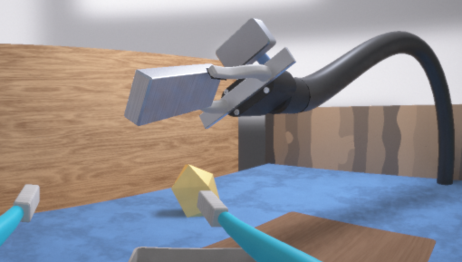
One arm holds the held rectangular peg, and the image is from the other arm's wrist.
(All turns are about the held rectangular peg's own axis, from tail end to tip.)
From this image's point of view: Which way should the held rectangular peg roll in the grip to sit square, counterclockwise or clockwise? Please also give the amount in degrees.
clockwise, 30°
